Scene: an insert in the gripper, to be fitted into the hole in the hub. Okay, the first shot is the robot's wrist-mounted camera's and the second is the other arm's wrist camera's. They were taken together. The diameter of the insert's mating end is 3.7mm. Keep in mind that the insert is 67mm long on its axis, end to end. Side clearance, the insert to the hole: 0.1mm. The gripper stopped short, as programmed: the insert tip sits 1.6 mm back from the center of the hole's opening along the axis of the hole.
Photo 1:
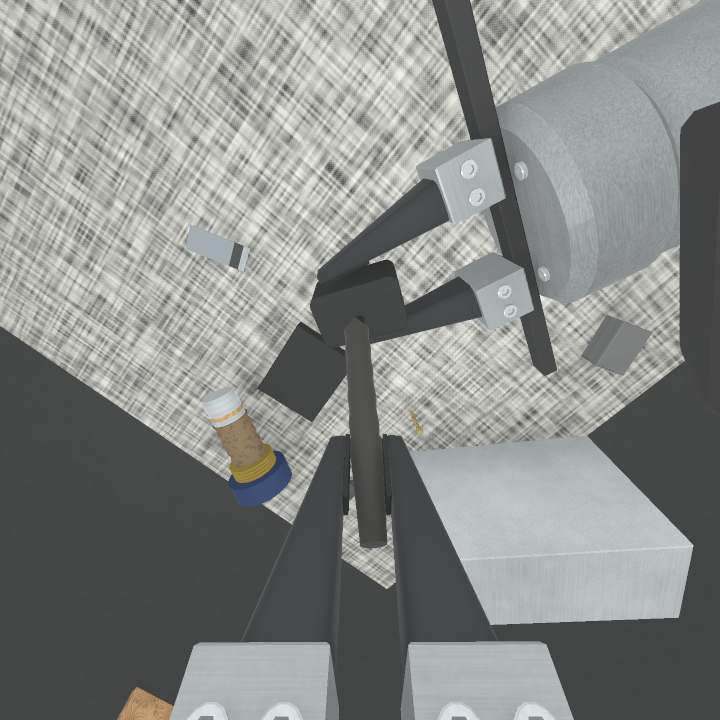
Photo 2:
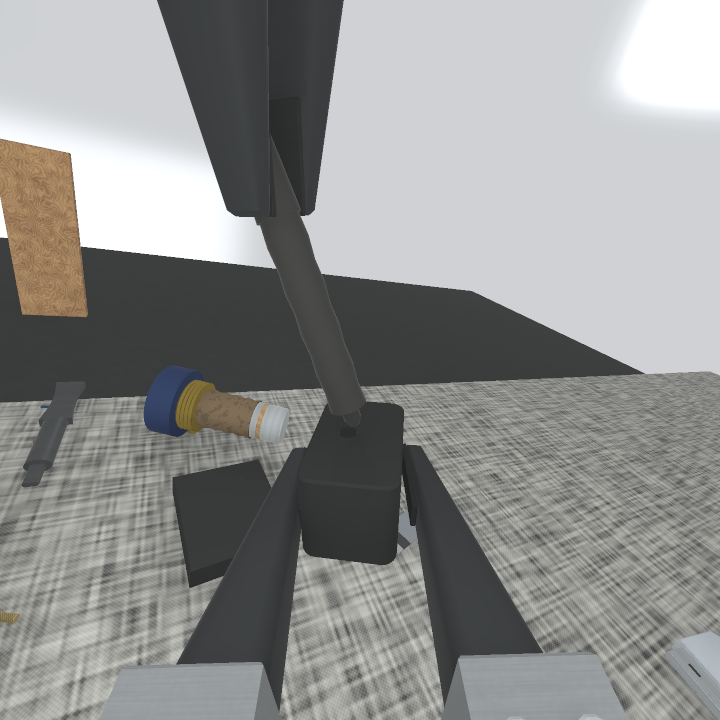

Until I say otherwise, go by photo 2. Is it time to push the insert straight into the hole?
No. Tilt the insert's tail end 18° right and 5° towards the camera, pivoting on its leading end. Move the insert 1.5 mm left and 0.7 mm towards the camera. Then slide it straight in.
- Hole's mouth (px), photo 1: [359, 321]
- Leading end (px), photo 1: [355, 320]
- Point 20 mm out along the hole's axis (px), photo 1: [359, 351]
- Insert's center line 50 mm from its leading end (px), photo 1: [367, 465]
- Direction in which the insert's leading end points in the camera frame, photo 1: [-0.06, -0.76, 0.64]
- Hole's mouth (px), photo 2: [348, 432]
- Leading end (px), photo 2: [355, 424]
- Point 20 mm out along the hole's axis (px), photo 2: [347, 345]
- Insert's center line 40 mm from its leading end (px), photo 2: [286, 236]
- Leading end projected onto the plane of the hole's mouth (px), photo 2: [355, 430]
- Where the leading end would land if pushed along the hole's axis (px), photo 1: [355, 318]
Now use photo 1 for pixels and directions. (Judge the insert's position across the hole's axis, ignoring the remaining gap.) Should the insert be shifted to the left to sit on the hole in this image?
No
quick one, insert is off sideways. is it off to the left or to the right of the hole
to the left
